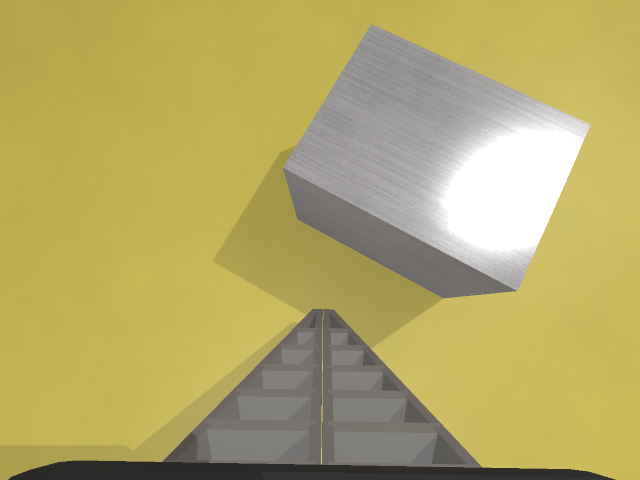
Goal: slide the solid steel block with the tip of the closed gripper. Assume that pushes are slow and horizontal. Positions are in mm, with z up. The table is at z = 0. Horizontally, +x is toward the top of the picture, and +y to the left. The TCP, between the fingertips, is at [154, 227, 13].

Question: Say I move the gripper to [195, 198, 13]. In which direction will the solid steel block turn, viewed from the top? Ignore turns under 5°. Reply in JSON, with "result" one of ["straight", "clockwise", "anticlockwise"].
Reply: {"result": "straight"}

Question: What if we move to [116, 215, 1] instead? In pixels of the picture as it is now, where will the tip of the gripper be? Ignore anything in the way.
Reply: [352, 415]
